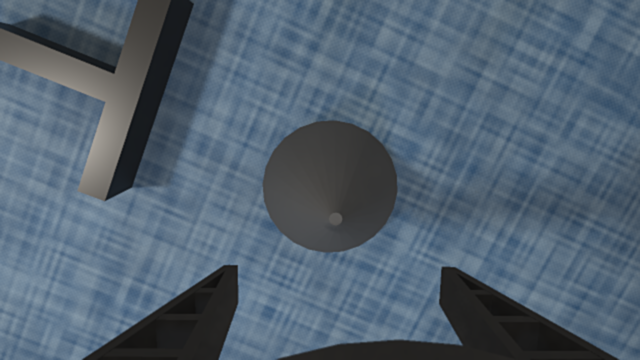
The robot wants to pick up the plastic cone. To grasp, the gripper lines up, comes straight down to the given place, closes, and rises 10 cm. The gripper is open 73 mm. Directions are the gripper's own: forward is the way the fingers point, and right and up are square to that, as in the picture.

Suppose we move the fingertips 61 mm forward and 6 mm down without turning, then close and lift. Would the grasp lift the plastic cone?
No.
